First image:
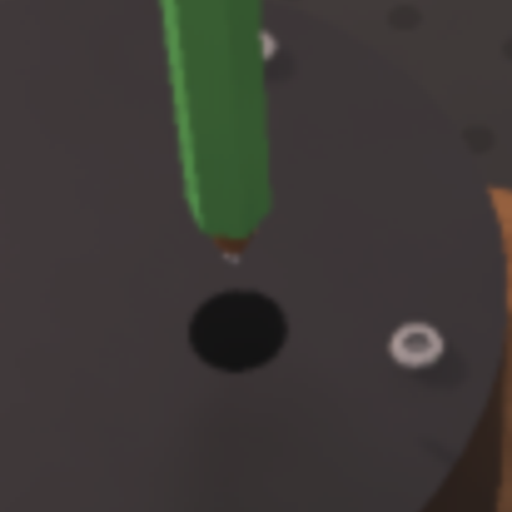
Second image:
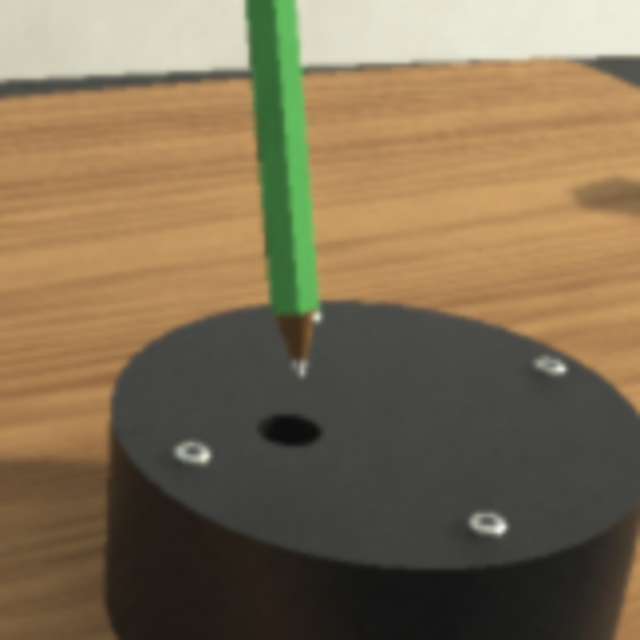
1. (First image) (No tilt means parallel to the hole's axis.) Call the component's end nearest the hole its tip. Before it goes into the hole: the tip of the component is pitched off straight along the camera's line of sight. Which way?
Away from the lens

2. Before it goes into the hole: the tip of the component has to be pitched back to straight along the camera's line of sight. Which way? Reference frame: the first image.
Toward the lens

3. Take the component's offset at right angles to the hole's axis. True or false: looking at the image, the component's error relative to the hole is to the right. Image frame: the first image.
True

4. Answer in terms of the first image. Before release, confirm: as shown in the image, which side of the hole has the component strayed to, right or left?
Right

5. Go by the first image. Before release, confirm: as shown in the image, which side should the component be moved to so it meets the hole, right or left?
Left

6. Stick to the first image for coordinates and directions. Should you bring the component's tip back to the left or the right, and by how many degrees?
The right, 1.5°

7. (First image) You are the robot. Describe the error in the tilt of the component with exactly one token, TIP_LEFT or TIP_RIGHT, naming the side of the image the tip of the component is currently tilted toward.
TIP_LEFT

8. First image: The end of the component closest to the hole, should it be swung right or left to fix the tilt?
It should be swung right.

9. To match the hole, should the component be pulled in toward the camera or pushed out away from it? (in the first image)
Pulled in
